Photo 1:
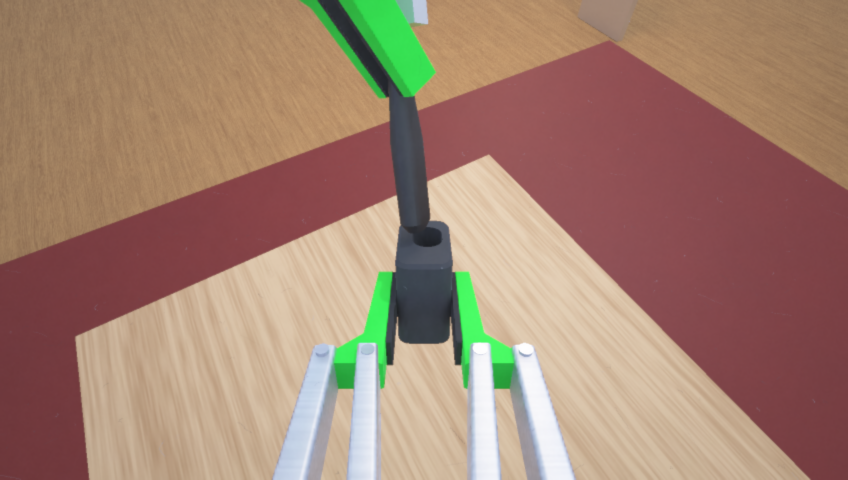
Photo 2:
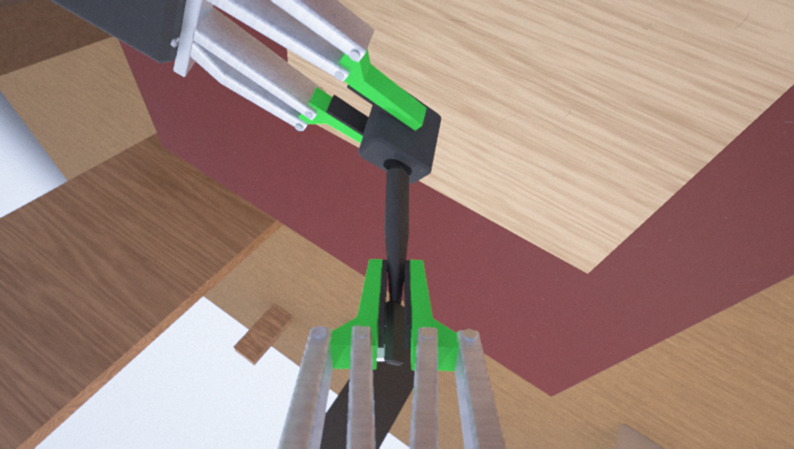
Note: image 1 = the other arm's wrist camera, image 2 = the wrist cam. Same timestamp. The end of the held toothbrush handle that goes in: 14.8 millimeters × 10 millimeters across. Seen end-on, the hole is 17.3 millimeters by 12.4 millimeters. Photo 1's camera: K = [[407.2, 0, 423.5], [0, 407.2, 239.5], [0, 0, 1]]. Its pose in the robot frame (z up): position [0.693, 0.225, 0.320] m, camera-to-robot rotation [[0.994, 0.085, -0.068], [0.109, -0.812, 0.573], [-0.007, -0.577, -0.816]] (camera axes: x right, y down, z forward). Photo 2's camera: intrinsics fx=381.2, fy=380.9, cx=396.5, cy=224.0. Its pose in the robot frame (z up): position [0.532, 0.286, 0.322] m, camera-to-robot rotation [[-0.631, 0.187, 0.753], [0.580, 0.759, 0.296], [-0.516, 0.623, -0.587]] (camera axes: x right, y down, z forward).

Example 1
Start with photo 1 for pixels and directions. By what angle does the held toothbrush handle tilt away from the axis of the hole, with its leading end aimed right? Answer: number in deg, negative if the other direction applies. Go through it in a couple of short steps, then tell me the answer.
Leading end at (416, 229)
30 mm back along its center line: (408, 156)
If it were straight, that would be at (415, 159)
The difference has a component of 7.7 px left
At about 2.63 px/mm, that's 7.7 / 2.63 = 2.9 mm
Its tail end leans asin(2.9 / 30) = 6° that way, so its leading end points right
=> 6

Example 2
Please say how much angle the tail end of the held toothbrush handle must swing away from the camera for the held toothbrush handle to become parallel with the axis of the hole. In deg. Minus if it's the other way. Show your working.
Leading end at (416, 229)
30 mm back along its center line: (408, 156)
If it were straight, that would be at (415, 159)
The difference has a component of 3.8 px away from the camera
At about 0.84 px/mm, that's 3.8 / 0.84 = 4.5 mm
Its tail end leans asin(4.5 / 30) = 9° that way, so its leading end points toward the camera
=> -9

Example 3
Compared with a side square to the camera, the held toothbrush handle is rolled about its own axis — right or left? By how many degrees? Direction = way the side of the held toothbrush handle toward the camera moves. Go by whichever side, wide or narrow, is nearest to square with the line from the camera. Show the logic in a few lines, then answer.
Across its leading end, its midline runs from (410, 229) to (422, 230)
Square to the camera, that would run from (409, 230) to (423, 228)
So it's rolled about 33° left
=> left, 33°

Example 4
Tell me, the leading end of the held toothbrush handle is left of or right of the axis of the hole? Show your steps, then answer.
Leading end at (416, 229), hole at (427, 236)
Gap along the axis ≈ 4.3 mm
Pushed straight in, it lands at (416, 238)
Its miss has a component of 10.6 px left
Scale that way ≈ 2.39 px/mm
Offset = 10.6 / 2.39 = 4.4 mm
=> left

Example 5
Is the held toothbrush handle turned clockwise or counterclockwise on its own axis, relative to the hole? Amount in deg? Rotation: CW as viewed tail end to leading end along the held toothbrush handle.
clockwise, 29°

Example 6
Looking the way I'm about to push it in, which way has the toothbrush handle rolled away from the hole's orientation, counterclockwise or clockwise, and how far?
Clockwise, 29°.

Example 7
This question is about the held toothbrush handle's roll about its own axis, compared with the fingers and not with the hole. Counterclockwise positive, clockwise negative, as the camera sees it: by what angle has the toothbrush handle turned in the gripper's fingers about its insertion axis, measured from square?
26°

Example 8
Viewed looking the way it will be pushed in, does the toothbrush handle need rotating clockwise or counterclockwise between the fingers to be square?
clockwise

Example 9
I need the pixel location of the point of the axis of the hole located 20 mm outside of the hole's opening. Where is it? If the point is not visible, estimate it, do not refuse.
(427, 192)

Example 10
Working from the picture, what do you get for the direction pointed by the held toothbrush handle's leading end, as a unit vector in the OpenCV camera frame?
[0.10, 0.93, 0.35]

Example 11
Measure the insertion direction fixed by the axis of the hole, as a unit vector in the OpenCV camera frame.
[0.00, 0.87, 0.49]

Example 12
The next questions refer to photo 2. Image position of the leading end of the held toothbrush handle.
(398, 169)

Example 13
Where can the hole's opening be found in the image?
(397, 167)

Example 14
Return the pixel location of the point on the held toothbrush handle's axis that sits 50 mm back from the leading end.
(396, 258)

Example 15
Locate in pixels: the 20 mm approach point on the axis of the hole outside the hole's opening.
(390, 199)

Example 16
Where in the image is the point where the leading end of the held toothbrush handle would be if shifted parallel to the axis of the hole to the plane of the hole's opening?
(399, 163)

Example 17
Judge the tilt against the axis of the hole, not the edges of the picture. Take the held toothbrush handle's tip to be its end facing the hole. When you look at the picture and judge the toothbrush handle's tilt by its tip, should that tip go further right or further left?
The tip should go further right.
